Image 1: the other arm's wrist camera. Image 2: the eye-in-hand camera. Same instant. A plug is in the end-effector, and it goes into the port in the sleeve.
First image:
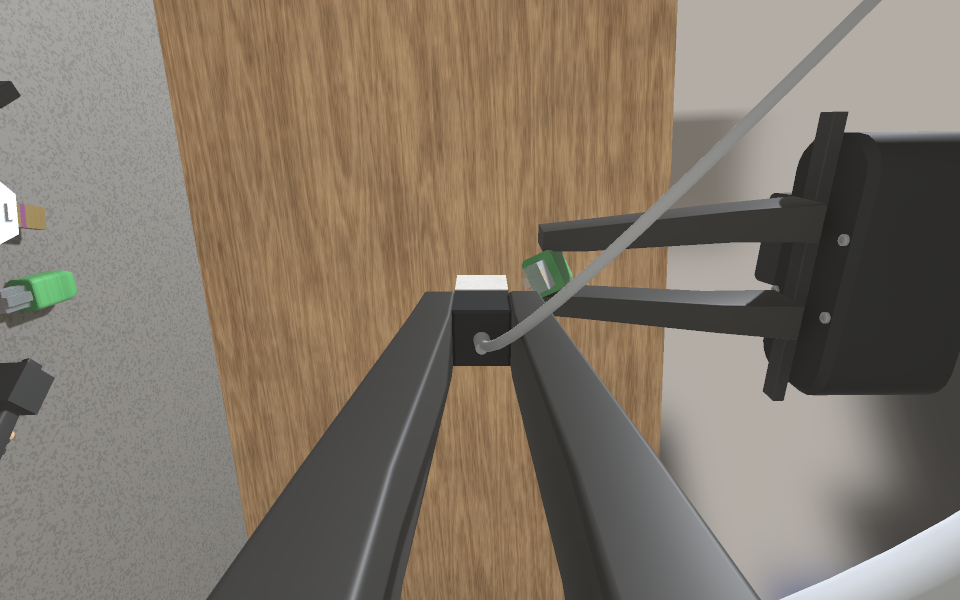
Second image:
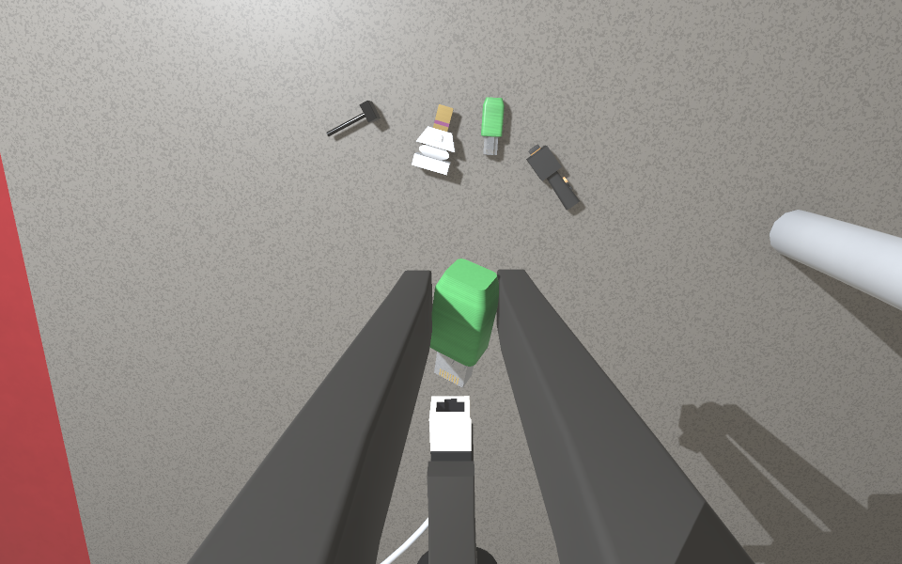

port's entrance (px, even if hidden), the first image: x=481, y=298
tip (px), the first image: x=534, y=279
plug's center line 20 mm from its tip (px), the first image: x=545, y=273
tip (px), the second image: x=452, y=374
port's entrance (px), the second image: x=450, y=406
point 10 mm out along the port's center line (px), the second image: x=450, y=385
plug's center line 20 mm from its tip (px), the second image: x=460, y=334
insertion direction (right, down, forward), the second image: [0.02, 0.94, 0.34]
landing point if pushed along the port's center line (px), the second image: x=454, y=439
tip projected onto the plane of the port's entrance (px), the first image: x=543, y=303

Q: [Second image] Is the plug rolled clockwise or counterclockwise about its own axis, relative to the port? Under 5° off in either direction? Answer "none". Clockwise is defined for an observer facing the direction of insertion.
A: clockwise

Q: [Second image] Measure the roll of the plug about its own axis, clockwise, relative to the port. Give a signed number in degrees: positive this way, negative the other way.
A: 27

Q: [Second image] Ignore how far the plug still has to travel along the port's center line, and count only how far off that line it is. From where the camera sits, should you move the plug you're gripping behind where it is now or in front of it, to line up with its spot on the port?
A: Behind

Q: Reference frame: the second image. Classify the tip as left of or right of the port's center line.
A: right

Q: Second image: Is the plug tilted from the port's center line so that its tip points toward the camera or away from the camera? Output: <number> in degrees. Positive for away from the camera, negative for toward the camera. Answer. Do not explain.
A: 19

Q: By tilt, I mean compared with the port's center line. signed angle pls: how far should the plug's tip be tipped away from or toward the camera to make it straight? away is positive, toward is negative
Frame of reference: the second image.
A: -19°

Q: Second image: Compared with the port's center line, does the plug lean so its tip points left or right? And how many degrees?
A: 8° left

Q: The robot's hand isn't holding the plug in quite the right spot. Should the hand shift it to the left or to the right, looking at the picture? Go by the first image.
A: It should shift it to the left.

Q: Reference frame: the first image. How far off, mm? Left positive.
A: -20.3 mm
